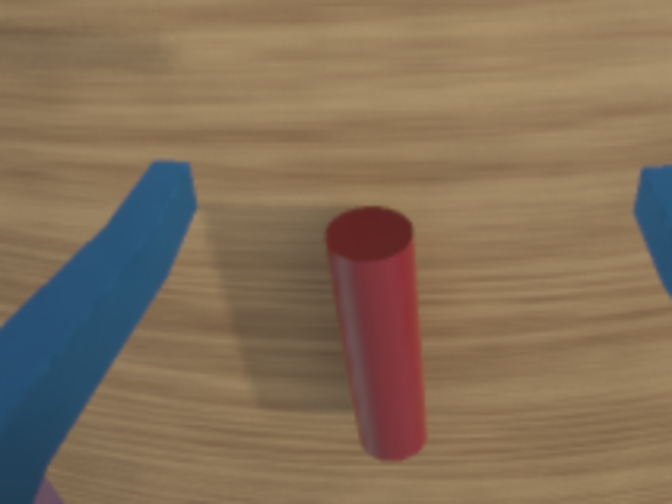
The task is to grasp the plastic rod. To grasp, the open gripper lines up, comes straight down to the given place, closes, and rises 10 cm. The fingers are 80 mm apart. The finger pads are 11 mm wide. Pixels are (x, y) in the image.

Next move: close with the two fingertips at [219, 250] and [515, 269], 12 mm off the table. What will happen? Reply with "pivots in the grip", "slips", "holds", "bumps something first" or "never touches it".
holds
